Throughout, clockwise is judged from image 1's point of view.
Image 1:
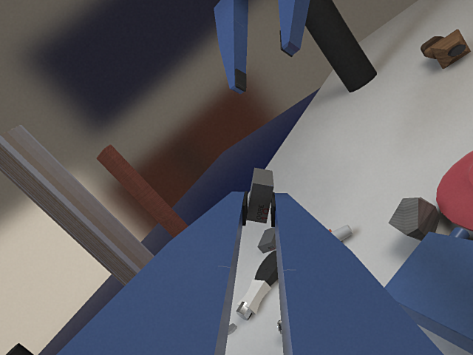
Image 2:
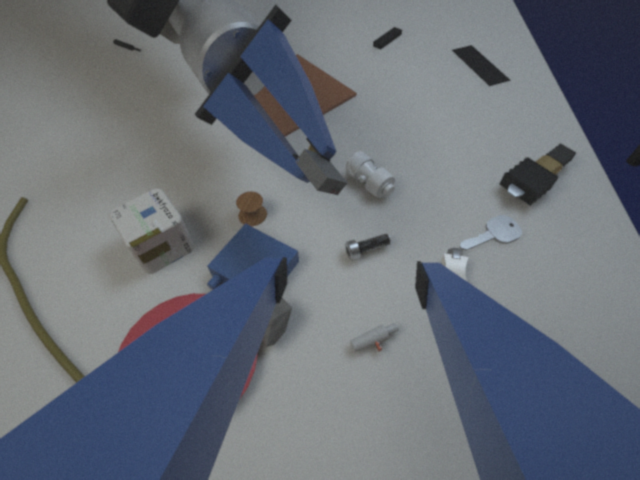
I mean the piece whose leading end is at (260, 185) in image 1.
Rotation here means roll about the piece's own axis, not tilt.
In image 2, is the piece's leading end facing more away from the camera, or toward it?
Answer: Toward
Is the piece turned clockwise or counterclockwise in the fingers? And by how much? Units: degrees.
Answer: Clockwise, 9 degrees
